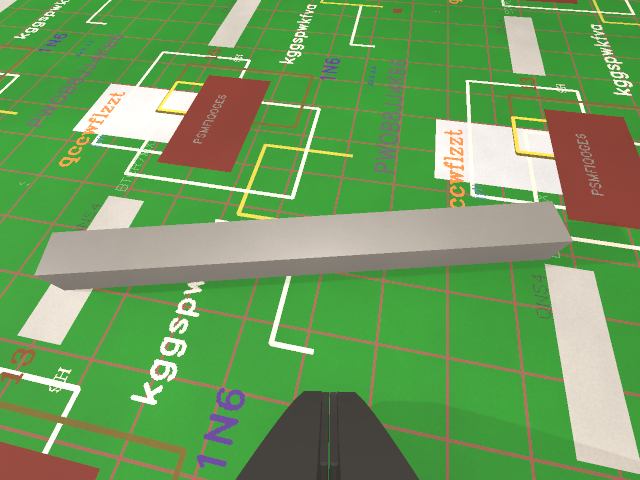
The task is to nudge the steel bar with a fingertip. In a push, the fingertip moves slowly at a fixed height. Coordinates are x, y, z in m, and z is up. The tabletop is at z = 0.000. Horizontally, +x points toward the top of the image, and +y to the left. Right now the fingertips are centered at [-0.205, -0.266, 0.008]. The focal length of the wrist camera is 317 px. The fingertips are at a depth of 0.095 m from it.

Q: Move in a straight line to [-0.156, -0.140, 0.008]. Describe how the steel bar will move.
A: It slides along with almost no turn.
